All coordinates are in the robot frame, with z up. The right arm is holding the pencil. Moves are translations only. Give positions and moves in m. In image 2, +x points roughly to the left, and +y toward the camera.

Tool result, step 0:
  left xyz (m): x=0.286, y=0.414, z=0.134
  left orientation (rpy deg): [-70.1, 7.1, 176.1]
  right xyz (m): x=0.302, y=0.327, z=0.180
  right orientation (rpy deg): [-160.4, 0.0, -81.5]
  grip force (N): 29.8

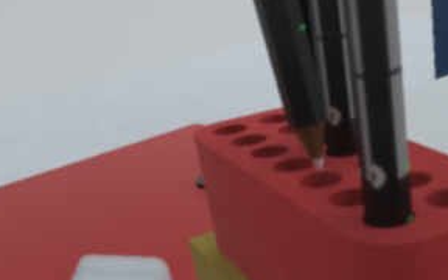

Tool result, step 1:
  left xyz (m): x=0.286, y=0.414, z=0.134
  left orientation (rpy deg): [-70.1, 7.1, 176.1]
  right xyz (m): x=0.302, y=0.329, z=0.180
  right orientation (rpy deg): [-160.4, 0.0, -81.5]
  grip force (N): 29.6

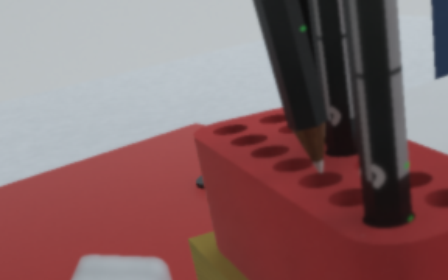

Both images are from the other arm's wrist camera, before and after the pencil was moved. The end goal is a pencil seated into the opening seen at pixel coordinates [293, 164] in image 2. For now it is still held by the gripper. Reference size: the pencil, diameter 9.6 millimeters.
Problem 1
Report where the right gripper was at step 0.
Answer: x=0.302, y=0.327, z=0.180

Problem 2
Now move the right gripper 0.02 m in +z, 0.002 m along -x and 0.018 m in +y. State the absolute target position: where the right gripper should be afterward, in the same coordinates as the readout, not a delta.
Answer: x=0.300, y=0.347, z=0.200
